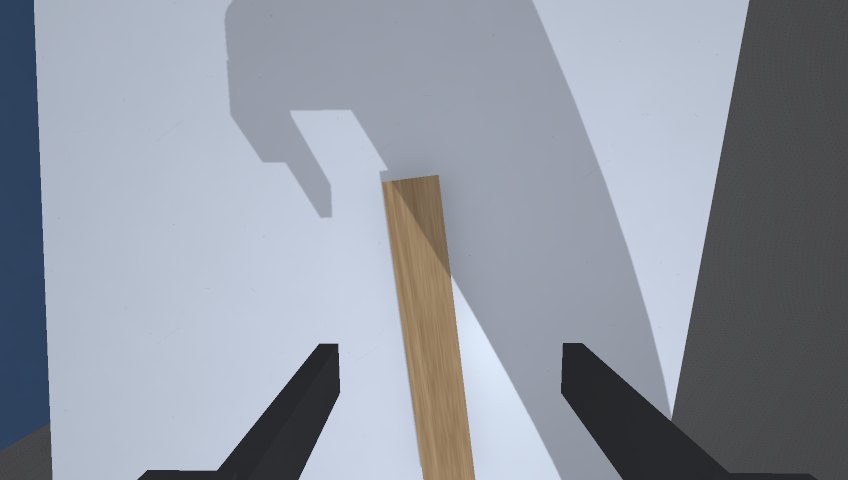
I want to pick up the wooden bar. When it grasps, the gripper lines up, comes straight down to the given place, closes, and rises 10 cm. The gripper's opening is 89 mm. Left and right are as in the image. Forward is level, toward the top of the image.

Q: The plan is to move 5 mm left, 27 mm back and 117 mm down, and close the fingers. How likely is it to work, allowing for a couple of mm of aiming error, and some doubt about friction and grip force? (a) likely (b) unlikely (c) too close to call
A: a
